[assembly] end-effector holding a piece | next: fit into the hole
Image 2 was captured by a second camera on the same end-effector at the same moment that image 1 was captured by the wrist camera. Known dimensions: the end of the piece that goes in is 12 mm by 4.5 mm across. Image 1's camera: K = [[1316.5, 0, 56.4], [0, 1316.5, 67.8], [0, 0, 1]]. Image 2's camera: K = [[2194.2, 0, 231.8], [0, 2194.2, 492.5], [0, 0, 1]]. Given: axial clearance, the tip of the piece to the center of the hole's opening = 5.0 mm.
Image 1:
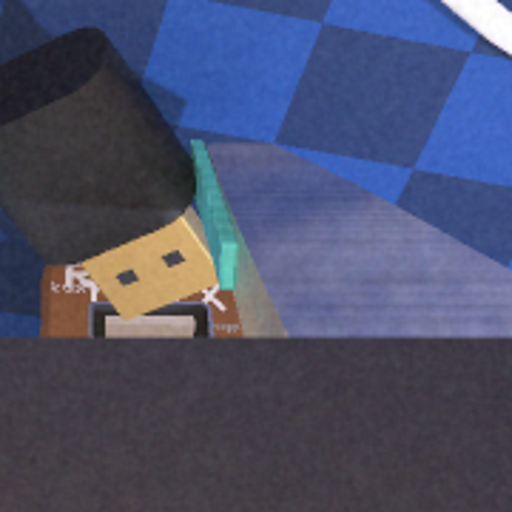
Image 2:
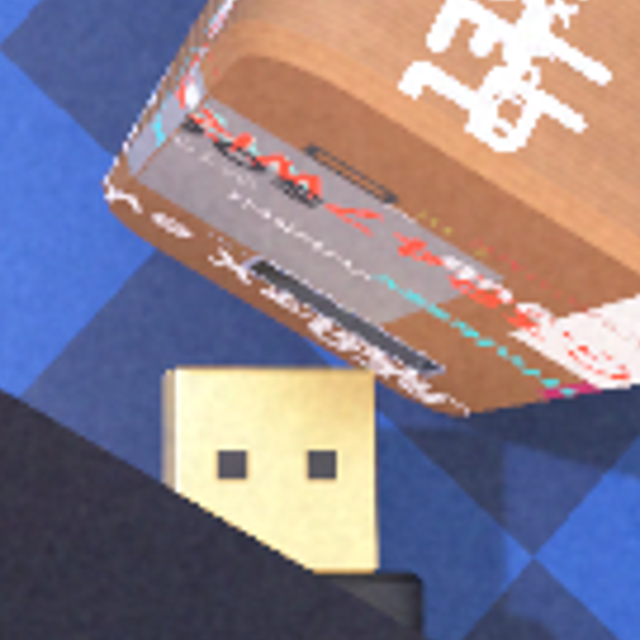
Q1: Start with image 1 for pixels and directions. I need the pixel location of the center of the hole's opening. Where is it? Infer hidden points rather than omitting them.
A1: (150, 321)
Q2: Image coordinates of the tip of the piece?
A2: (174, 287)
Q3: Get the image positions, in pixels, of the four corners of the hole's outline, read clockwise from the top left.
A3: (92, 304), (206, 304), (210, 338), (92, 337)
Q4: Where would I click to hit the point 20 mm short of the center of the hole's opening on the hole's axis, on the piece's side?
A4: (158, 178)
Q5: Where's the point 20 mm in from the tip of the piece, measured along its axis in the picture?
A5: (80, 159)
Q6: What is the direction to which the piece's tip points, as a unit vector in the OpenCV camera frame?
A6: [0.50, 0.70, 0.50]
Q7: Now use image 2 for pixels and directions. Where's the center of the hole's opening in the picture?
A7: (343, 317)
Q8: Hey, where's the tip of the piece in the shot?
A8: (268, 370)
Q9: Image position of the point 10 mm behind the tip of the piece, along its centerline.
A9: (270, 539)
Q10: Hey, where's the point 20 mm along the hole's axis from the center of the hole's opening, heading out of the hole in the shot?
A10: (178, 610)
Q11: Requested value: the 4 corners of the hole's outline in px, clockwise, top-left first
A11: (246, 268), (262, 258), (441, 367), (419, 373)
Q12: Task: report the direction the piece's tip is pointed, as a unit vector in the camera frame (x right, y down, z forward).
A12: [-0.01, -1.00, 0.02]
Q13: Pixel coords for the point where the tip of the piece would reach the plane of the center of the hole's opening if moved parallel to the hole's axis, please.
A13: (310, 297)
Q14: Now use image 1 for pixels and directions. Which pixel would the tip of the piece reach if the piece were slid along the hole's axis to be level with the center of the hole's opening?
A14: (172, 320)
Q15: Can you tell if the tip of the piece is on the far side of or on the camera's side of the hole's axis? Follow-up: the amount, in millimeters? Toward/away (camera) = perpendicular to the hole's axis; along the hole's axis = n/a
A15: 0 mm
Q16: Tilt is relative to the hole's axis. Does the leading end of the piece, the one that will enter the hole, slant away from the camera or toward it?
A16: away
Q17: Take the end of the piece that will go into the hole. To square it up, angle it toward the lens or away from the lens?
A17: Toward the lens
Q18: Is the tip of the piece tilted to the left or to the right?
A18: The tip is tilted to the right.
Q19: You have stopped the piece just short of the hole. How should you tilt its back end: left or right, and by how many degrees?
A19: Right, 30°
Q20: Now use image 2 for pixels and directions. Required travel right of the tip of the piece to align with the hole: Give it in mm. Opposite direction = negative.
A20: 2
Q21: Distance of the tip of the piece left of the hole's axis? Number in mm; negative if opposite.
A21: 2
